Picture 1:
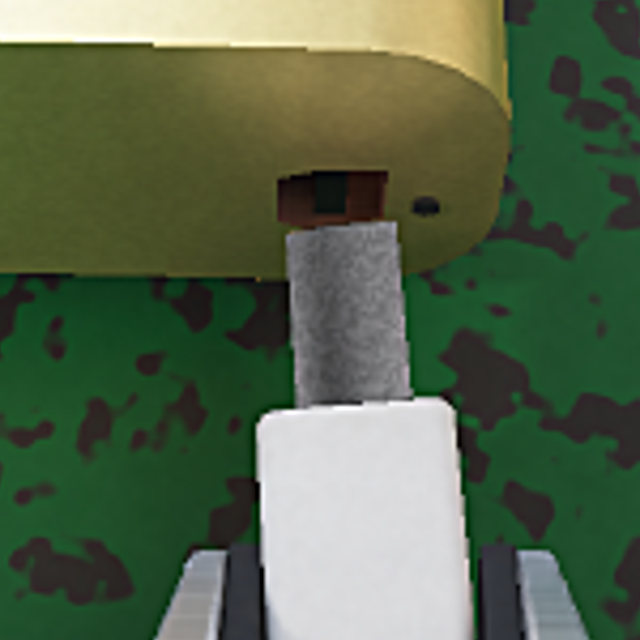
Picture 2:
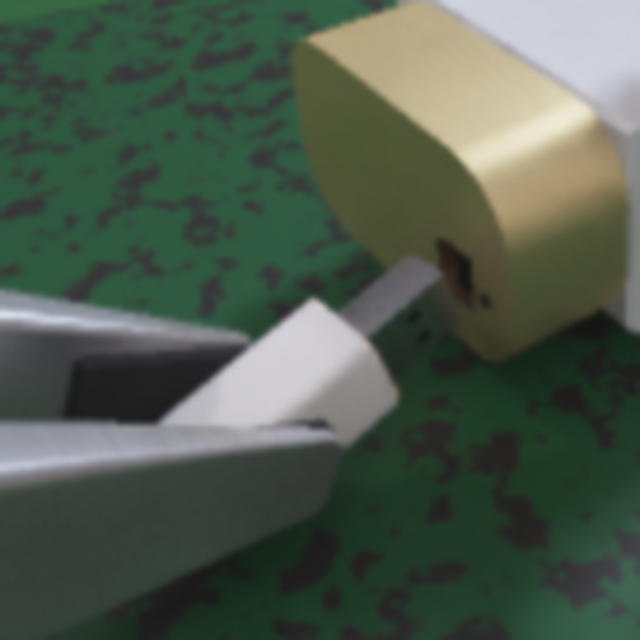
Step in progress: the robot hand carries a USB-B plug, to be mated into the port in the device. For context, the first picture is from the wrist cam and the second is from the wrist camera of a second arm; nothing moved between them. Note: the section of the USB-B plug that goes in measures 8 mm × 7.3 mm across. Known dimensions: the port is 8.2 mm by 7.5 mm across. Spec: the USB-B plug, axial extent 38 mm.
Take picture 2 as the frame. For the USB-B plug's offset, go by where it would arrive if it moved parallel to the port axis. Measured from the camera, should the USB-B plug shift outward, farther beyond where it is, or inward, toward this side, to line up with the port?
Outward
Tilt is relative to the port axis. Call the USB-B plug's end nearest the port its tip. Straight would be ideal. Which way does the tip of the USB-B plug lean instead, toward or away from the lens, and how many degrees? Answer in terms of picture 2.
Toward the lens, 6°
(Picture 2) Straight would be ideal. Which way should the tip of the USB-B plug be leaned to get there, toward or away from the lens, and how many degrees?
Away from the lens, 6°
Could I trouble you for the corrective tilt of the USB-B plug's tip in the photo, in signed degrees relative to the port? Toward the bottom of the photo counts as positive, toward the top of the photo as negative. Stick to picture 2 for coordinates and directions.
+14°
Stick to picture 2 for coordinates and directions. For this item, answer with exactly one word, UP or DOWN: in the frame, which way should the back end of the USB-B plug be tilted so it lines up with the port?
UP
